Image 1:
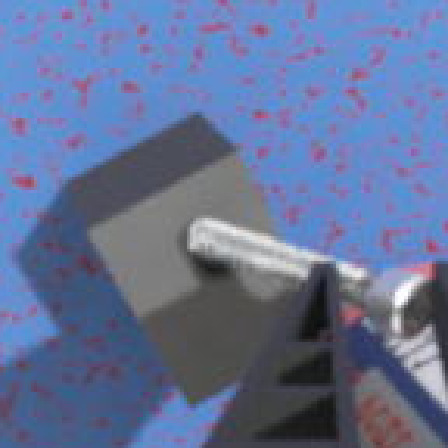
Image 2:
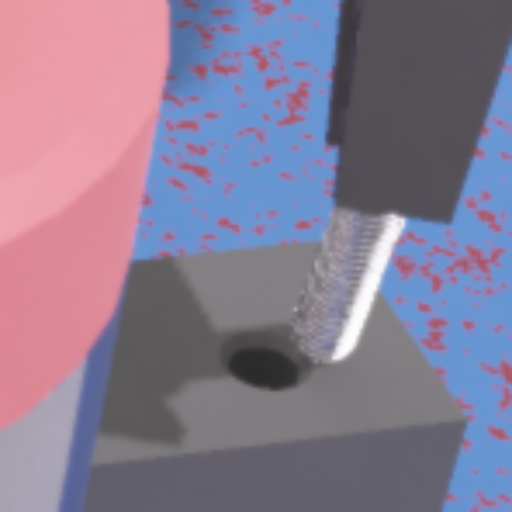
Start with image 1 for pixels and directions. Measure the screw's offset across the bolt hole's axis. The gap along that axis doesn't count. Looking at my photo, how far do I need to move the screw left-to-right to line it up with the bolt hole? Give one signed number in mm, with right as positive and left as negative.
+2.6 mm

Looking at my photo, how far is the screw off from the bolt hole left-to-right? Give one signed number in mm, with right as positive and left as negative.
-2.6 mm

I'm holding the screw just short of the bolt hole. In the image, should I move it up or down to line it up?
down

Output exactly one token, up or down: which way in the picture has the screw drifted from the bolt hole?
up

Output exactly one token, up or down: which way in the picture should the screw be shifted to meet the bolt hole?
down

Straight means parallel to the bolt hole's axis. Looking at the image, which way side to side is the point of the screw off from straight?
Left

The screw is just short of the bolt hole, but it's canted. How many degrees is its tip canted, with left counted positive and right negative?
+28°
